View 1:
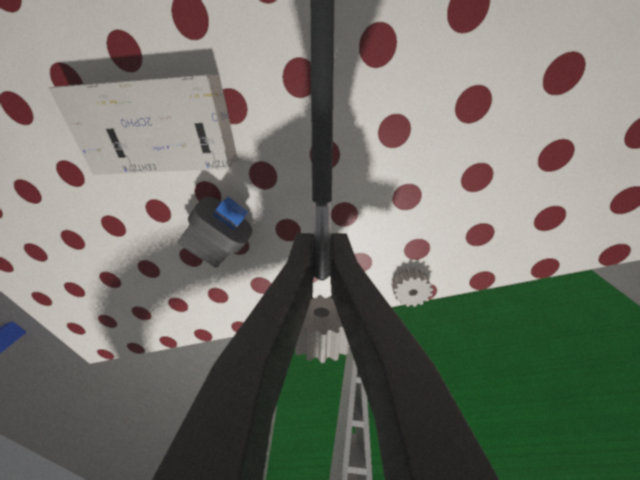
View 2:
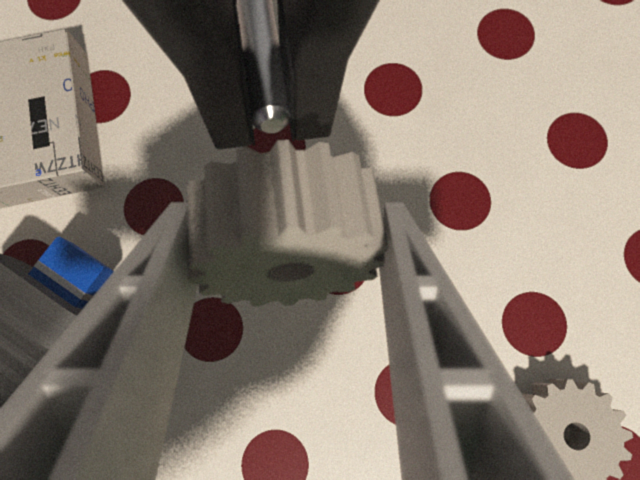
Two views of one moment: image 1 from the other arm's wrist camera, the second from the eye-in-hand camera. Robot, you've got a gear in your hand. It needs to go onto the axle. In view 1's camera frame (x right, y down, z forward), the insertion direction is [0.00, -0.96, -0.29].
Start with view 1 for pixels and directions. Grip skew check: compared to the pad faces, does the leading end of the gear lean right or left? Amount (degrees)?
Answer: Left, 7 deg
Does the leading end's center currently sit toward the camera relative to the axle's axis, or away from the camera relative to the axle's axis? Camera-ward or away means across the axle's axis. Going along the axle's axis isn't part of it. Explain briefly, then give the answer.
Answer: View 1: leading end at (321, 312), axle at (321, 278)
View 2: leading end at (282, 195), axle at (272, 125)
Let g be the gap along the axis, d the offset away from view 1's camera, and s the offset to the right in view 1
s ≈ -0.1 mm
In view 1 it looks 19.3 mm out along the axis: 0.91 g - 0.42 d = 19.3
In view 2 it looks 14.7 mm out along the axis: 0.77 g + 0.63 d + 0.01 s = 14.7
Solving: g = 20.4 mm, d = -1.7 mm
Final answer: Toward
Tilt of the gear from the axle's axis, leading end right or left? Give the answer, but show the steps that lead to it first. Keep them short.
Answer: Leading end at (321, 312)
10 mm back along its center line: (321, 326)
If it were straight, that would be at (321, 327)
The difference has a component of 0.5 px left
At about 1.67 px/mm, that's 0.5 / 1.67 = 0.3 mm
Its tail end leans asin(0.3 / 10) = 2° that way, so its leading end points right
Final answer: Right
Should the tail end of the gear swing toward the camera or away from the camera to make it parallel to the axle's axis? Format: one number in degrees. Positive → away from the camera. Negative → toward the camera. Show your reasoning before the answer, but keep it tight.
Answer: Leading end at (321, 312)
10 mm back along its center line: (321, 326)
If it were straight, that would be at (321, 327)
The difference has a component of 0.4 px away from the camera
At about 1.01 px/mm, that's 0.4 / 1.01 = 0.4 mm
Its tail end leans asin(0.4 / 10) = 2° that way, so its leading end points toward the camera
Final answer: -2
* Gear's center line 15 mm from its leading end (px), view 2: (289, 260)
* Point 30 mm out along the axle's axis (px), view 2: (288, 239)
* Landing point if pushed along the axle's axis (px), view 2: (271, 120)
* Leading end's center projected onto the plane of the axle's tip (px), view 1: (321, 280)
